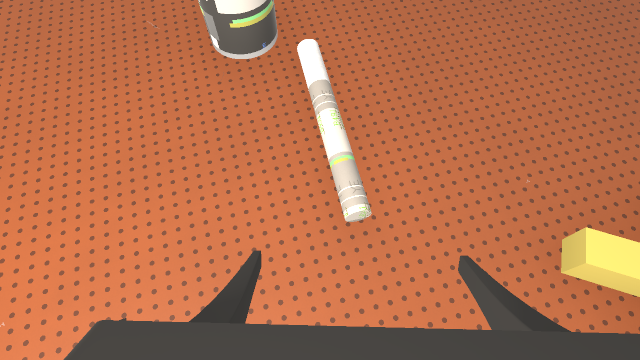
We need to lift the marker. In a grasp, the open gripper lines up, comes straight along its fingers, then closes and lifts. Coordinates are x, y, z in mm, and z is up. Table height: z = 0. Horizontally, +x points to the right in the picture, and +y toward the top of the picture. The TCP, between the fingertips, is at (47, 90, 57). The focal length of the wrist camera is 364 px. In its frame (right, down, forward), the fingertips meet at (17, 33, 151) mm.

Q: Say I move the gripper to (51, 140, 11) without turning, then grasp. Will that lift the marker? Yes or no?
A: Yes

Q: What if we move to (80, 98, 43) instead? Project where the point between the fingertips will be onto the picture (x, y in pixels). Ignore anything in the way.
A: (427, 250)
